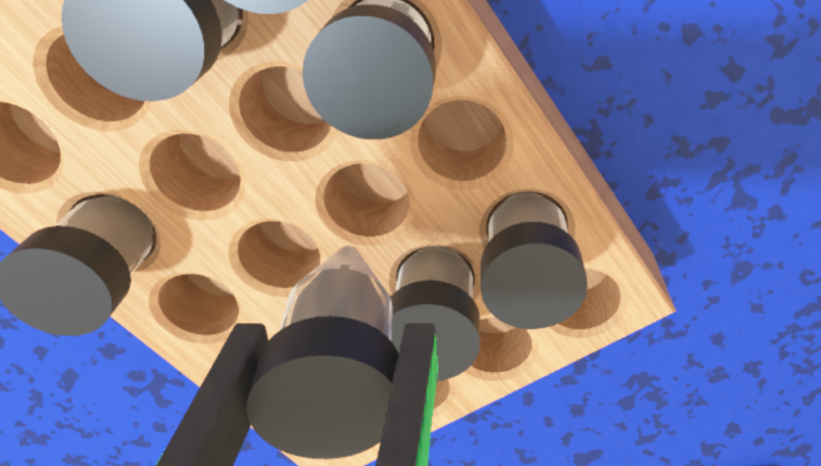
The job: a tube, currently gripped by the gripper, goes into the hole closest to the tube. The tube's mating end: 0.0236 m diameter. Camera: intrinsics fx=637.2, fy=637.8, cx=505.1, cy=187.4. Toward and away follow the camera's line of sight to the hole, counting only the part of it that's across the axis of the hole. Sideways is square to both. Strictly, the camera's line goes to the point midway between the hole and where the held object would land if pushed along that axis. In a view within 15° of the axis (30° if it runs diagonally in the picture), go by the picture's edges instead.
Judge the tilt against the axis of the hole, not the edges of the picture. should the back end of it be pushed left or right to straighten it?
left
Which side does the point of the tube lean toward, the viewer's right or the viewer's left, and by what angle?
The viewer's left, 5°
